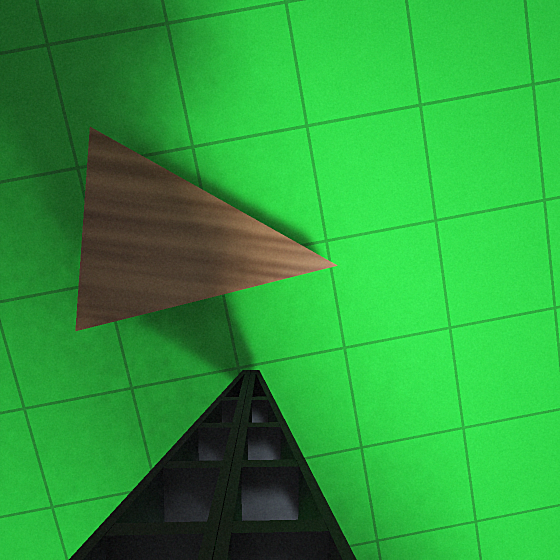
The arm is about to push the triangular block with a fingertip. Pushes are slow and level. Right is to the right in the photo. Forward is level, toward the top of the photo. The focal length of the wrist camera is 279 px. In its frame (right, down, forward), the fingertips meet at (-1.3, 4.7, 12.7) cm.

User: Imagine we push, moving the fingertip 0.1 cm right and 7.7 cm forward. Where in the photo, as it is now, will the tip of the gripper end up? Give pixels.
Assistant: (252, 211)

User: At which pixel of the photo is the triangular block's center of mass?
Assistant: (179, 244)

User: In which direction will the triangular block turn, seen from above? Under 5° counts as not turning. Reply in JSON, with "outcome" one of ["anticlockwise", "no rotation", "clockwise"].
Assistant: {"outcome": "anticlockwise"}
